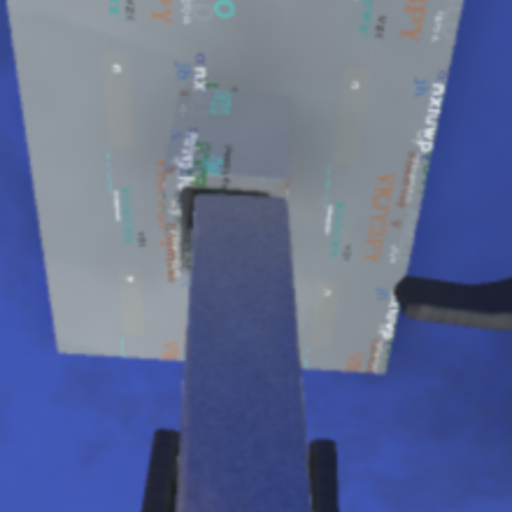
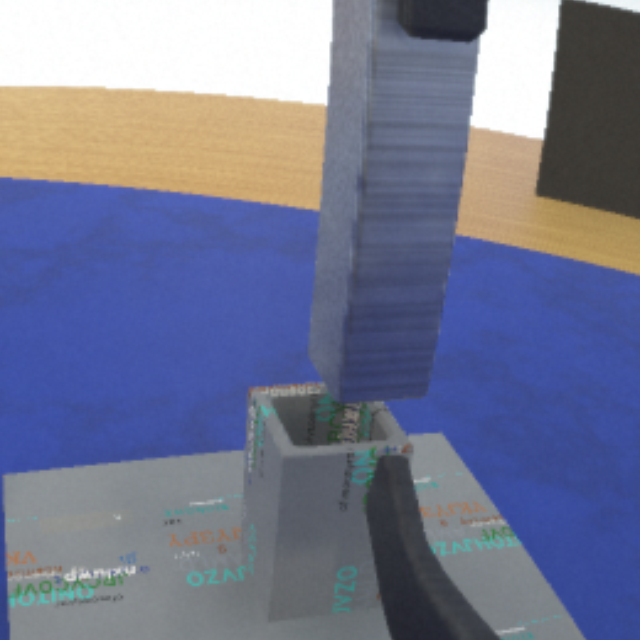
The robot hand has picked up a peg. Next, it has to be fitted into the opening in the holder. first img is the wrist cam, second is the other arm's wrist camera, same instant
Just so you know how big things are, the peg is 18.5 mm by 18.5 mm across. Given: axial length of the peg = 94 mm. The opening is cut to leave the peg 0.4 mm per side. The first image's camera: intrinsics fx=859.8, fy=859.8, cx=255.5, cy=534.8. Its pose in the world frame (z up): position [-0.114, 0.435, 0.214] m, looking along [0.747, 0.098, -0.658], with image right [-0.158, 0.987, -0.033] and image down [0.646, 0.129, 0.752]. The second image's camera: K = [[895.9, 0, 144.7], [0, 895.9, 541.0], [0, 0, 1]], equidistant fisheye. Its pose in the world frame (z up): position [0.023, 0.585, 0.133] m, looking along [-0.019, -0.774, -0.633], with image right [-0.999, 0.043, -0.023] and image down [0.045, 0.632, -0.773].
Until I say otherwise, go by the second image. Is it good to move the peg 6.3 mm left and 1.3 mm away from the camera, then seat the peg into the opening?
Not yet. Tilt the peg's back end 3° away from the camera, pivoting on its leading end. Then make that move, and push it straight in.
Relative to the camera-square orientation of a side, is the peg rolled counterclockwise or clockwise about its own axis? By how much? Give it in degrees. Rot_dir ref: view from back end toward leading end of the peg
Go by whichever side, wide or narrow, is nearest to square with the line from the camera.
24° counterclockwise
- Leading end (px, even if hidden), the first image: [239, 236]
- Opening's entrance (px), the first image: [224, 234]
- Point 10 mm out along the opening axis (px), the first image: [221, 259]
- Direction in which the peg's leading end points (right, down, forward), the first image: [-0.02, -0.76, 0.65]
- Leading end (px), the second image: [366, 377]
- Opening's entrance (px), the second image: [328, 414]
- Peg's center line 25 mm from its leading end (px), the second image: [381, 255]
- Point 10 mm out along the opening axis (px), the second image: [333, 369]
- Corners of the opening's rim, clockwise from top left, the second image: [268, 393], [358, 386], [391, 436], [295, 445]
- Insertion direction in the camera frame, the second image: [0.02, 0.77, 0.63]
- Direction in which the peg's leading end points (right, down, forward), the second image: [0.02, 0.74, 0.67]
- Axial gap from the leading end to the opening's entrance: 9.8 mm
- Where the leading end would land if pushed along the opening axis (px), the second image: [360, 421]
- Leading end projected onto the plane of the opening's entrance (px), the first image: [242, 211]
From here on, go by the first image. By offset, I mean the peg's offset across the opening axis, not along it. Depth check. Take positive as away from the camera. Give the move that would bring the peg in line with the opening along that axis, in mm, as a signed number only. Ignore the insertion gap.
+5.5
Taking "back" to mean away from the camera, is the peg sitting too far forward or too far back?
too far forward
